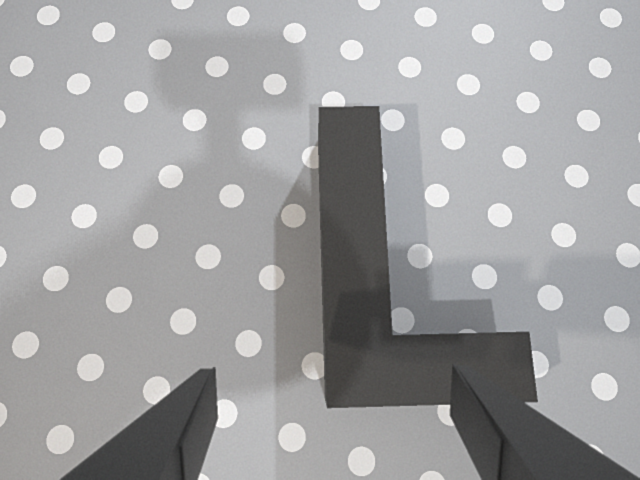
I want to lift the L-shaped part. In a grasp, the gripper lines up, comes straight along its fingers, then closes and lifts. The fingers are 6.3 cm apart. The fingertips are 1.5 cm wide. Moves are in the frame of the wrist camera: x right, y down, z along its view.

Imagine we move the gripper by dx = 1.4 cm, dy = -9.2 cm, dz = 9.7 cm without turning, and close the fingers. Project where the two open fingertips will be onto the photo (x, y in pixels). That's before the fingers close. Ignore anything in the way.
(292, 133) and (424, 132)

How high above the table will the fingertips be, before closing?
1.2 cm

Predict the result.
It's held firmly, and lifts cleanly.
